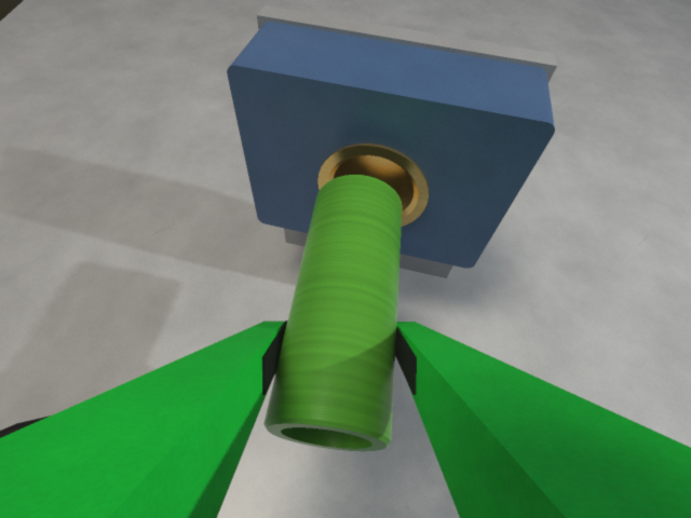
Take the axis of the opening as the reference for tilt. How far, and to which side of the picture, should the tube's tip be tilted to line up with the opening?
6° to the right
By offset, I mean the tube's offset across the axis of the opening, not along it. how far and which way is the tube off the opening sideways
3 mm left
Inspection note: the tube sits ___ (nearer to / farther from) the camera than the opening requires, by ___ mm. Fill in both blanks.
Nearer to, 4 mm
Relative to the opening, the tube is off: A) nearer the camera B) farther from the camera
A
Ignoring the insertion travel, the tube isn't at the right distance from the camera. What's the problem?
It's too close to the camera.
